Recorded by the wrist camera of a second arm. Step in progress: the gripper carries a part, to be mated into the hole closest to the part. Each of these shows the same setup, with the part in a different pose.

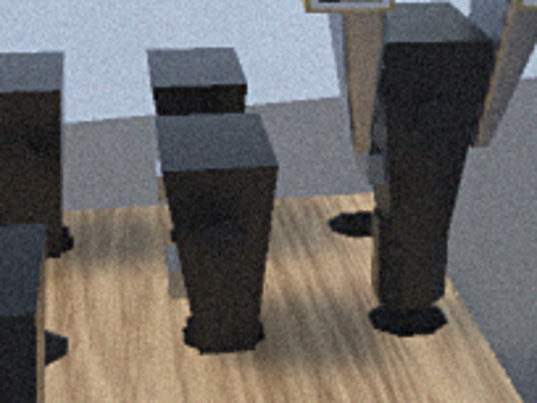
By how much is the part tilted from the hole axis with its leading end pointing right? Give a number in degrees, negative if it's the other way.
0

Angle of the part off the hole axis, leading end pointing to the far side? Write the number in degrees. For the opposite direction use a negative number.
0

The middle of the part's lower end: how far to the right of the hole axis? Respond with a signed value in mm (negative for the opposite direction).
-0.1

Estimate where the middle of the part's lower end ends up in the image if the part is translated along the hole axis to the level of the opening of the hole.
(407, 316)

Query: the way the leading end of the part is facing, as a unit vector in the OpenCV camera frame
[-0.04, 0.88, 0.47]

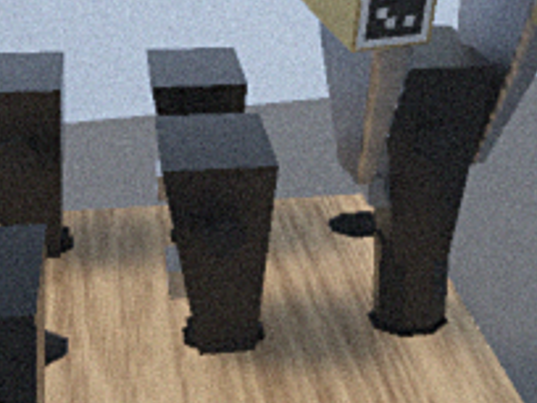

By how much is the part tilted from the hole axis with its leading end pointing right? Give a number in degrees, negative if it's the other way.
0

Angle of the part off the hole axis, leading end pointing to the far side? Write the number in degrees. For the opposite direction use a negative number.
0

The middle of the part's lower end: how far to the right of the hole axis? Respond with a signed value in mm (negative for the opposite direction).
0.3

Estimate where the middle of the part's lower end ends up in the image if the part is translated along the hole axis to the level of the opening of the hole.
(408, 317)

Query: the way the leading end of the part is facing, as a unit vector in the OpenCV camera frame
[-0.04, 0.88, 0.47]

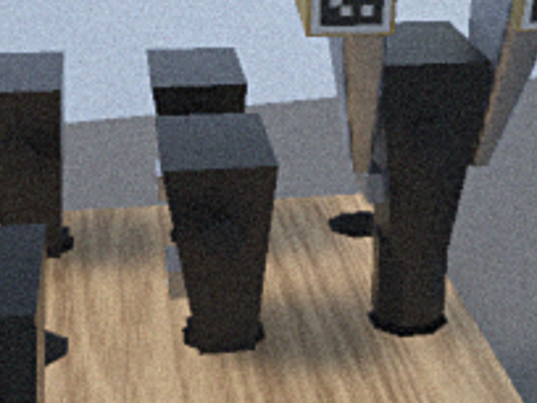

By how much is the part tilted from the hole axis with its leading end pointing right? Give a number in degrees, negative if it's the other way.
0

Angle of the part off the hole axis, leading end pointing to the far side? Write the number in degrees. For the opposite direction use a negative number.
0

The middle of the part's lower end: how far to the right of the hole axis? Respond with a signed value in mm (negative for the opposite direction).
0.0

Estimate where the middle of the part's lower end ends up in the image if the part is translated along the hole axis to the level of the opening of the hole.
(407, 317)

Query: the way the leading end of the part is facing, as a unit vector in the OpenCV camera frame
[-0.04, 0.88, 0.47]

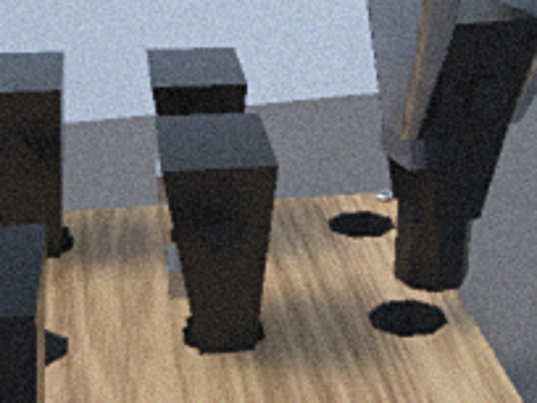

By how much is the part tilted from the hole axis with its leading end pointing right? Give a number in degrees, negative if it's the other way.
-2

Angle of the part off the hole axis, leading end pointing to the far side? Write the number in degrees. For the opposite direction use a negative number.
0

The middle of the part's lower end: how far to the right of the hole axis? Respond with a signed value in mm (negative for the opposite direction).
5.2

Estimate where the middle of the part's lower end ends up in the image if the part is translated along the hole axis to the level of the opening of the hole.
(428, 314)

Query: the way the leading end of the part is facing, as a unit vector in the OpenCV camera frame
[-0.07, 0.88, 0.47]

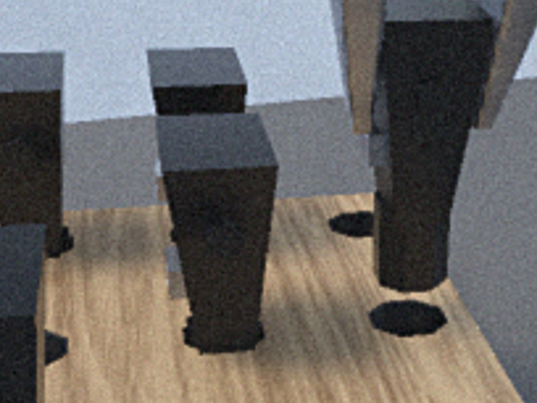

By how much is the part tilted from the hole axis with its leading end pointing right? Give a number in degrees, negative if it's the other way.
0

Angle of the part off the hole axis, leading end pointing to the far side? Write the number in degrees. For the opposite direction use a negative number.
0

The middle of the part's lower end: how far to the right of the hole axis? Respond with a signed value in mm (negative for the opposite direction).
0.1

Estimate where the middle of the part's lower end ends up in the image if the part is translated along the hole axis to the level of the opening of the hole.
(408, 317)

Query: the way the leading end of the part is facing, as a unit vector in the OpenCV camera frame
[-0.04, 0.88, 0.47]

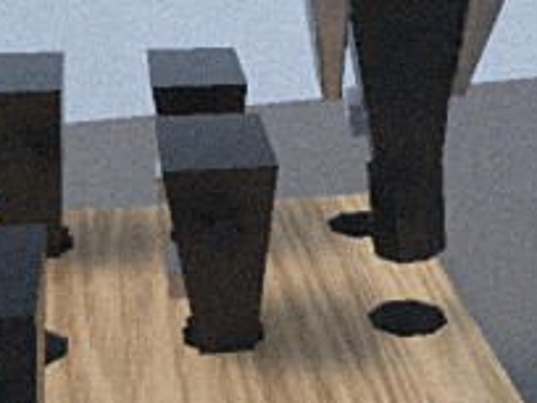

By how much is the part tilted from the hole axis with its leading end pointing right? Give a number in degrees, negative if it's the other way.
5

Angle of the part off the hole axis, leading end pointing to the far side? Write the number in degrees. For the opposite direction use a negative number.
1

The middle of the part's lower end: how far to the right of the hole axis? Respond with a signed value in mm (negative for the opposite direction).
-0.2

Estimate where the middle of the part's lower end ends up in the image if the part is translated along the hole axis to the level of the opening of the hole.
(406, 317)

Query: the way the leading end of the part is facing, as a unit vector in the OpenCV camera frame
[0.05, 0.87, 0.49]
